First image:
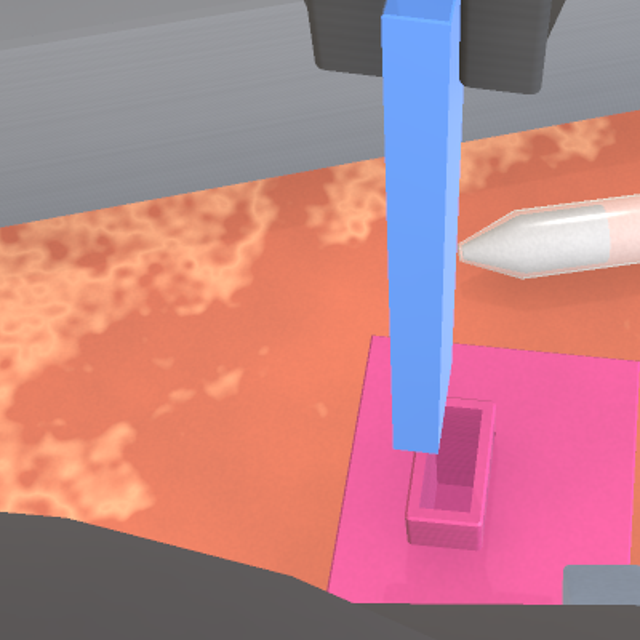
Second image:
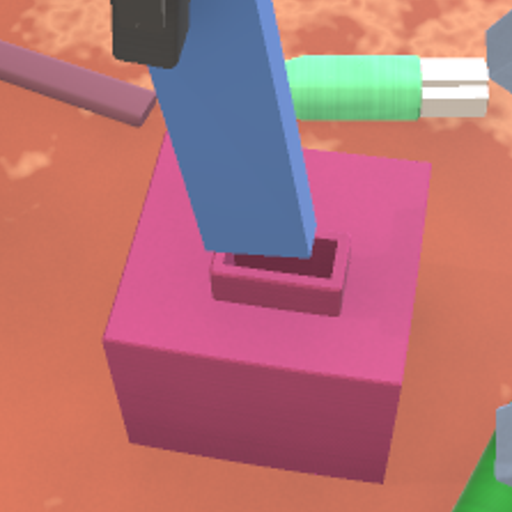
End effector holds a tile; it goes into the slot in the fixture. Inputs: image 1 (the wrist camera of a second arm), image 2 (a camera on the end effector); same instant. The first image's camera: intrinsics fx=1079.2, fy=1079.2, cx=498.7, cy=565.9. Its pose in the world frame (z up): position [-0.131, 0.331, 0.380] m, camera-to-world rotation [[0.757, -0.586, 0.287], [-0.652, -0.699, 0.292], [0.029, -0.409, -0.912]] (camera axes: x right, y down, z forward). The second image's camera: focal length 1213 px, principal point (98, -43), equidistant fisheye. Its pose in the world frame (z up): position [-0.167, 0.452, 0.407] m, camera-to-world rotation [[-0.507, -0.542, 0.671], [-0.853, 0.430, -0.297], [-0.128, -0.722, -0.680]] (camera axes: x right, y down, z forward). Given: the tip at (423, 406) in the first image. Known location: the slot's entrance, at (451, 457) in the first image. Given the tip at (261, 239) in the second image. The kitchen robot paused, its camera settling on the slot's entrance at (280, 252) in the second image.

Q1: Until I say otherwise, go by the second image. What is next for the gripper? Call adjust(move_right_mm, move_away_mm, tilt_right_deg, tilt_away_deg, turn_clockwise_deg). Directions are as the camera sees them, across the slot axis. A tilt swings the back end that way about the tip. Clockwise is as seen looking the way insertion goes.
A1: adjust(2.9, 3.5, 7, -3, 0)

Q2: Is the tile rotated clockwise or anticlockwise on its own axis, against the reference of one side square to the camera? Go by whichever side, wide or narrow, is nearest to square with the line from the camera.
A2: clockwise

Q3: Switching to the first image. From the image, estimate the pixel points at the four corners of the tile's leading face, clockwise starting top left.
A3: (409, 360), (451, 365), (437, 455), (393, 449)

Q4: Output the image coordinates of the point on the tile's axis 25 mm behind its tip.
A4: (424, 270)

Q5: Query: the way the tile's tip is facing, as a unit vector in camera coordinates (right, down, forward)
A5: [-0.07, 0.52, 0.85]

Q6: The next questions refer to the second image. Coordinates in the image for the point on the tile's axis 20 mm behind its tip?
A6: (240, 155)

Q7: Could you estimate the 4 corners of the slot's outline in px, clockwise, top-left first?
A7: (232, 226), (338, 240), (331, 279), (222, 264)

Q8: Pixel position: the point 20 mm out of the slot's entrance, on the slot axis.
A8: (279, 179)

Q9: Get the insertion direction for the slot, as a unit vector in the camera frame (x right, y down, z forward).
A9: [0.13, 0.72, 0.68]

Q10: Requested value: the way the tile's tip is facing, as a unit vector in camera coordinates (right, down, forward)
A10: [0.24, 0.75, 0.62]

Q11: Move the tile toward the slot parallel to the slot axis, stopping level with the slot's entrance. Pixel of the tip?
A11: (262, 272)

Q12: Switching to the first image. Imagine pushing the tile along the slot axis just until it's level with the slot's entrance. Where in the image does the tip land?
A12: (425, 442)

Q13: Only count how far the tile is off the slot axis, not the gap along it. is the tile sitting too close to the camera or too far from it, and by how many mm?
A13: too far from the camera, 3 mm

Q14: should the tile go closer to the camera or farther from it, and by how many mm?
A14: closer to the camera, 3 mm
